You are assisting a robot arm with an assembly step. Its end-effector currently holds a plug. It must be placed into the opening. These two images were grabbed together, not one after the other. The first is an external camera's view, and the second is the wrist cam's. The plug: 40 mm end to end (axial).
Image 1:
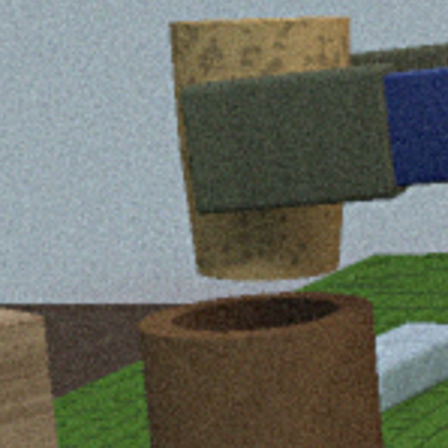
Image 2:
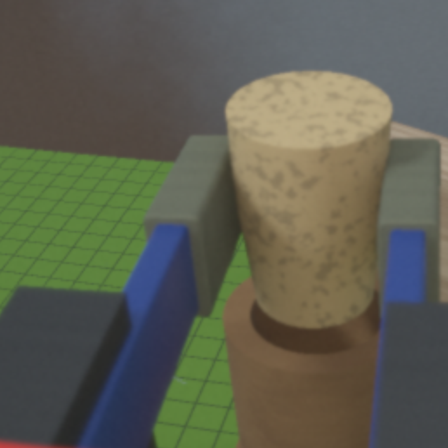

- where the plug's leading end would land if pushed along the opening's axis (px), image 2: (316, 319)
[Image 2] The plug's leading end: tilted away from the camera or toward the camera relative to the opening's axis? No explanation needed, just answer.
away
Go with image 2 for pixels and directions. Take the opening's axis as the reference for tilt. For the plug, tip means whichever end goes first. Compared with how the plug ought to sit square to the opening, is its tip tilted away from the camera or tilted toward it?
Away from the camera
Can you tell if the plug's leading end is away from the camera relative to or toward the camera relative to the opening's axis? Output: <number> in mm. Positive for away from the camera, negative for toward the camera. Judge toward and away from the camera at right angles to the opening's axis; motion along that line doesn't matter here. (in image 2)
-2.8
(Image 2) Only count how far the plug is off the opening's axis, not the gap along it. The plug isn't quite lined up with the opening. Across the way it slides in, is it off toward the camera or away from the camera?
toward
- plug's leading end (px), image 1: (268, 269)
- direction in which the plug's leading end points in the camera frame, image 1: [0.03, 0.98, 0.21]
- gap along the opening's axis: 7.4 mm
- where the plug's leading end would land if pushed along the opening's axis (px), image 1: (271, 313)
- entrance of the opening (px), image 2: (318, 311)
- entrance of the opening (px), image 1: (255, 314)
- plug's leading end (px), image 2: (314, 289)
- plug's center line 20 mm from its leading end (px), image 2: (311, 203)
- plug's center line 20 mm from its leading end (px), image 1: (263, 145)
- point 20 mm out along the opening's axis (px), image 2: (313, 226)
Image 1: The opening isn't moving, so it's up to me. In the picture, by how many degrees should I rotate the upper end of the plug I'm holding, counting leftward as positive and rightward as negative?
3.1°
